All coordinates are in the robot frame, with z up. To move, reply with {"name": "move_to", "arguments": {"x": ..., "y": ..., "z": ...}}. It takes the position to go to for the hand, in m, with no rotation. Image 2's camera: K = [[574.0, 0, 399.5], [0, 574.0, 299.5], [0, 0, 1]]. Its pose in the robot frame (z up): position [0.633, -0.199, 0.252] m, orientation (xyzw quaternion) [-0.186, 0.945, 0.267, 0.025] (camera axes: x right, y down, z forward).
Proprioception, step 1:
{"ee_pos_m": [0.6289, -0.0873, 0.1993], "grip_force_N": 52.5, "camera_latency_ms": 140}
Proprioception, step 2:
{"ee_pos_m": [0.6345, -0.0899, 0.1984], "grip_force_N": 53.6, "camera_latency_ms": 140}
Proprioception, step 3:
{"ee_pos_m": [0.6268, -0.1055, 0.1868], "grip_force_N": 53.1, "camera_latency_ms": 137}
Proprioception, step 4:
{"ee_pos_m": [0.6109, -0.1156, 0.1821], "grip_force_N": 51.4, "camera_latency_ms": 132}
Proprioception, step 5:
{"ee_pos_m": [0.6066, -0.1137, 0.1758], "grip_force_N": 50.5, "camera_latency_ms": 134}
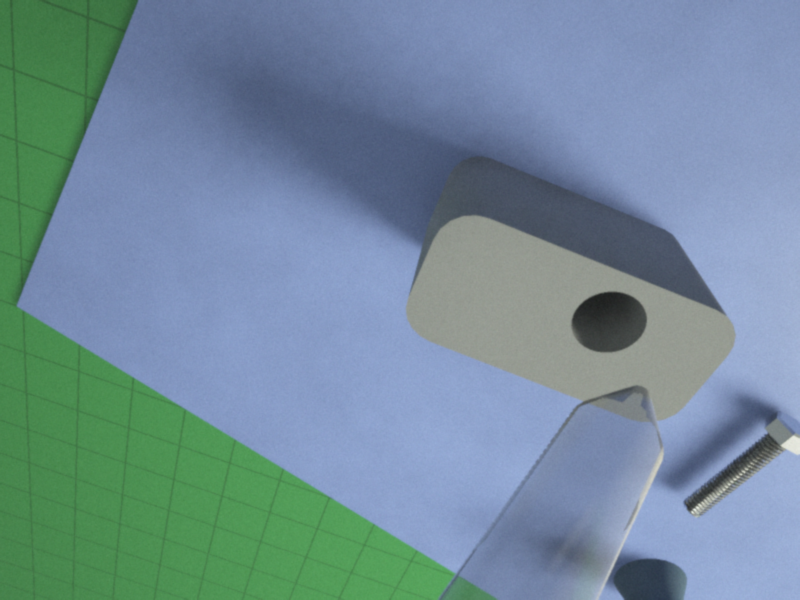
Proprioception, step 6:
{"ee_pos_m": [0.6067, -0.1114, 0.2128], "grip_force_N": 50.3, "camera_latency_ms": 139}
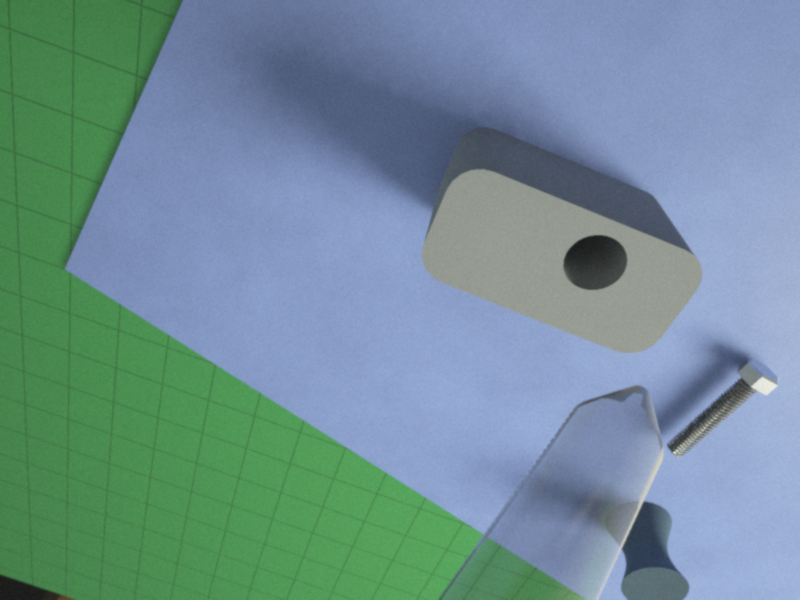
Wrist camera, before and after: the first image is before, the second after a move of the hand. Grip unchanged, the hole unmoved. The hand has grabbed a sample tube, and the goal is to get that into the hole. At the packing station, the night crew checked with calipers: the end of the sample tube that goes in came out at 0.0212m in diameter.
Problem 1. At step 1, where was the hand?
[0.6289, -0.0873, 0.1993]
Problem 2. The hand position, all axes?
[0.6067, -0.1114, 0.2128]
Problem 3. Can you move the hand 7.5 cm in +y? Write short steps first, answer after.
Now at [0.6067, -0.1114, 0.2128]
Move by [0.0000, 0.0750, 0.0000]
x: 0.6067 + 0.0000 = 0.6067
y: -0.1114 + 0.0750 = -0.0364
z: 0.2128 + 0.0000 = 0.2128
So: {"name": "move_to", "arguments": {"x": 0.6067, "y": -0.0364, "z": 0.2128}}
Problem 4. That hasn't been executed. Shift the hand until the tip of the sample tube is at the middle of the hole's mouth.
{"name": "move_to", "arguments": {"x": 0.6070, "y": -0.1113, "z": 0.1393}}
